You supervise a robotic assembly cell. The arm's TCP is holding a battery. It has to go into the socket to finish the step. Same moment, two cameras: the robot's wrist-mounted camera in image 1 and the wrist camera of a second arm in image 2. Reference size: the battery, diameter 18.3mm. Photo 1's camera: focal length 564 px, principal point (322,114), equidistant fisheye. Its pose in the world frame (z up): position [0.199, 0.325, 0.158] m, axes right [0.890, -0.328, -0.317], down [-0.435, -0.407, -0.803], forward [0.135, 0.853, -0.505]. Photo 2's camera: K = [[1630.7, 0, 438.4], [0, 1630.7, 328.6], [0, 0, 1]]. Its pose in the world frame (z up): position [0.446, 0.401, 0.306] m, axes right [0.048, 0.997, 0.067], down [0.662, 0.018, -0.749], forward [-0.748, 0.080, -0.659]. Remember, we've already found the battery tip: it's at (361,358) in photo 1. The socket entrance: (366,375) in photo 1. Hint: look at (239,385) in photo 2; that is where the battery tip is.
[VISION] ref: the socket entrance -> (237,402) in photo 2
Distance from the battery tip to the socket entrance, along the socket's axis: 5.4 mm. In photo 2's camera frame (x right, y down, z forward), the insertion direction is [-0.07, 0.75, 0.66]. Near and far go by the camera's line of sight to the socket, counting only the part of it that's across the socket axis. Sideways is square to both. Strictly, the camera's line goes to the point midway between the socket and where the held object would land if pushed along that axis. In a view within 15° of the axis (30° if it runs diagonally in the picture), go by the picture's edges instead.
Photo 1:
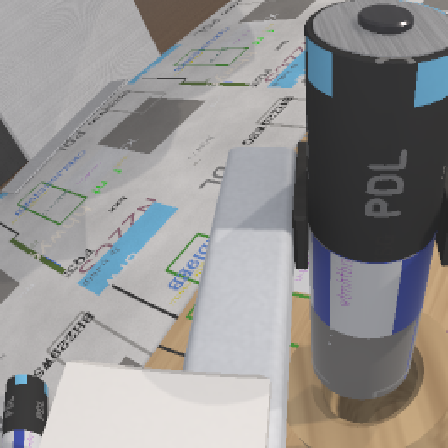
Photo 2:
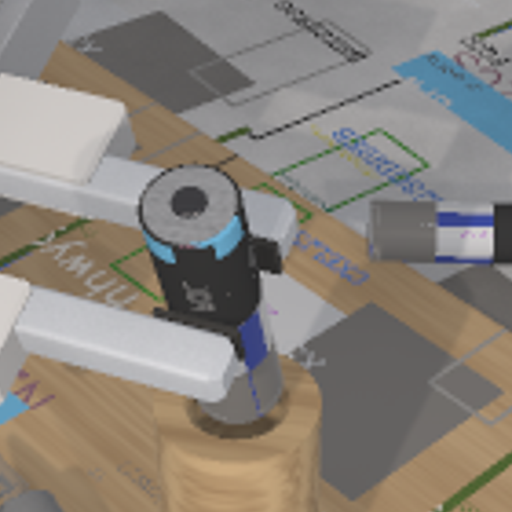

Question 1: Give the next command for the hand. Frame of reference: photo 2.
Tilt the battery's rear end 7° right and 17° farther from the camera, pivoting on its tip. Shift the battery 0.7 mm farther from the camera. Then push it straight in.
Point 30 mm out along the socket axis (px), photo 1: (315,281)
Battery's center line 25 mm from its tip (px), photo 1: (369,269)
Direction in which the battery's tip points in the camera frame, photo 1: [0.00, 0.85, 0.53]
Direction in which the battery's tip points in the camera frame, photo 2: [0.03, 0.52, 0.86]
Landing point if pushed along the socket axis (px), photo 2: (240,404)
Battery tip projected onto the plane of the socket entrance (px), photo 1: (368,372)
